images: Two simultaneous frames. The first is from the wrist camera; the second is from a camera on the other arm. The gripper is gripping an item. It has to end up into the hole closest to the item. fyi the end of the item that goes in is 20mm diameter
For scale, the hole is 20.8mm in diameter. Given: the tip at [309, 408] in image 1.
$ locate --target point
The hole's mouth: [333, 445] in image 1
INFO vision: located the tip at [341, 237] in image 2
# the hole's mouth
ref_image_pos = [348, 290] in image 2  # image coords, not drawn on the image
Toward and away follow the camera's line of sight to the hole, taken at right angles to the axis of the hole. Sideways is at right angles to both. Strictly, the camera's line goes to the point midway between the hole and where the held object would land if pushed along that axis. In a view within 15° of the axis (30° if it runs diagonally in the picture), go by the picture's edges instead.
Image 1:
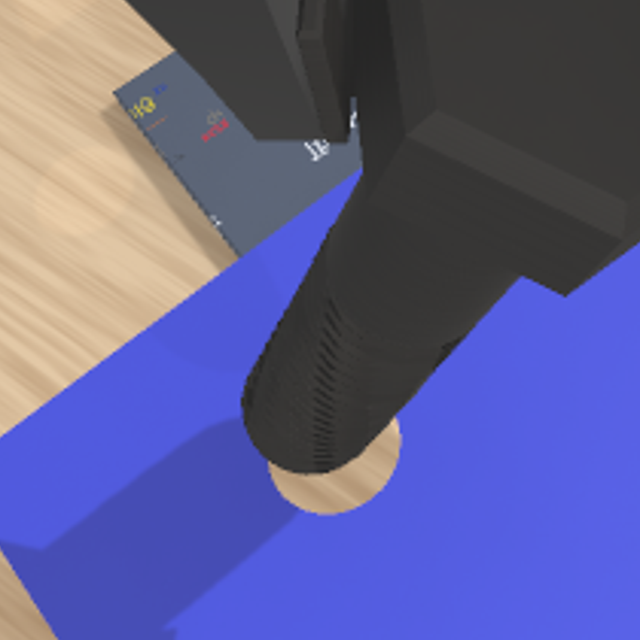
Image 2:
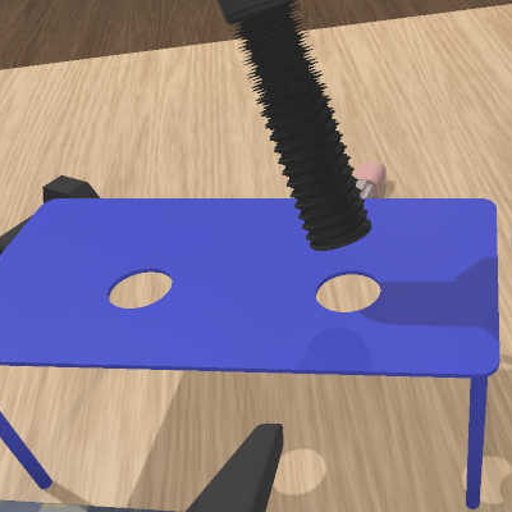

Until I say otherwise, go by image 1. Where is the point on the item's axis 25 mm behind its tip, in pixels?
[345, 357]
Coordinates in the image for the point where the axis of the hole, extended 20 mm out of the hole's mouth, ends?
[309, 406]
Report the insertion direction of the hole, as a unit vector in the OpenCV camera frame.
[0.04, 0.52, 0.86]
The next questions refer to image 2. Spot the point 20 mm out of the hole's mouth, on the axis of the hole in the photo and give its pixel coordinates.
[340, 237]
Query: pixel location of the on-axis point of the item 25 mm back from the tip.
[312, 153]
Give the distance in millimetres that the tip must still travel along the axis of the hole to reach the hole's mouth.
20 mm
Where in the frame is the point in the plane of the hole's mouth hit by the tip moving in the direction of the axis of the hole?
[348, 290]
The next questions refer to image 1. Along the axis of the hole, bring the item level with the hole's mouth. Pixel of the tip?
[332, 446]
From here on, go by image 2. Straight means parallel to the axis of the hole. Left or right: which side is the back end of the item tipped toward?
Left
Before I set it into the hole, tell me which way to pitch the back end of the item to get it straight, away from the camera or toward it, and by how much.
Toward the camera by 18°
